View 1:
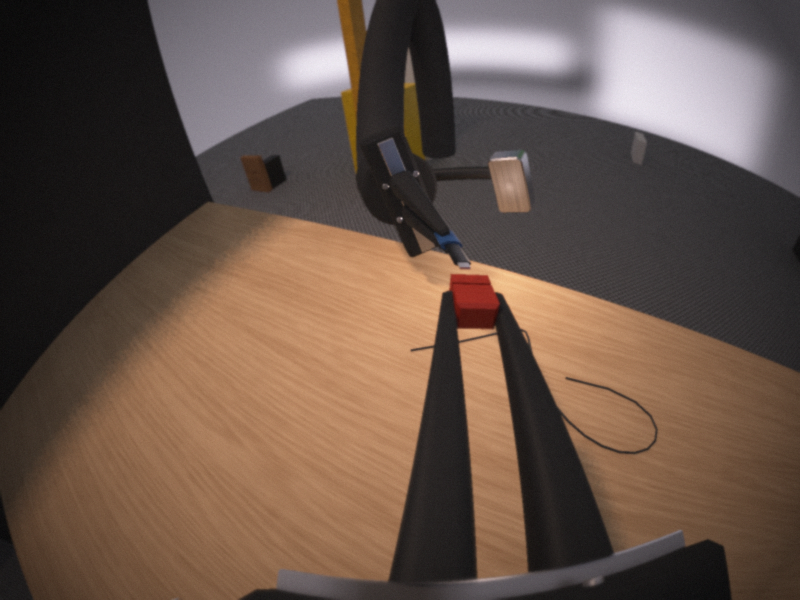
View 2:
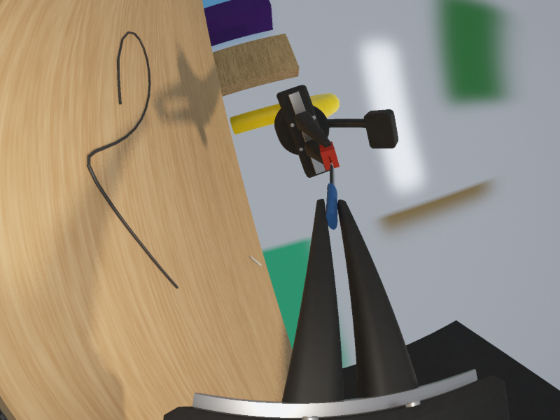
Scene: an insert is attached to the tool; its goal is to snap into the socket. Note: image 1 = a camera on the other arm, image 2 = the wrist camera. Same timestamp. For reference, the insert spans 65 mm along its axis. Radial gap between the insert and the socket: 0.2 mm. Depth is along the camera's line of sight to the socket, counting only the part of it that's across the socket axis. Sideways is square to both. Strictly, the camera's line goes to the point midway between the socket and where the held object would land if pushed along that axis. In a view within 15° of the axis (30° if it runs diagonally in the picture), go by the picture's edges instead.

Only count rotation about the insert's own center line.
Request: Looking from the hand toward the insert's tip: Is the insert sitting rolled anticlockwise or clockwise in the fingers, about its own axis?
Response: anticlockwise
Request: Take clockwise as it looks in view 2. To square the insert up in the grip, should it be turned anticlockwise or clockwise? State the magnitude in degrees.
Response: 22° clockwise
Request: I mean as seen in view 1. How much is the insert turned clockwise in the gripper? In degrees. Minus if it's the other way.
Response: +22
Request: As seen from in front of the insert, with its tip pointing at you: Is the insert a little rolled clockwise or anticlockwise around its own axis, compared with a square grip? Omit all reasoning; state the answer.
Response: clockwise
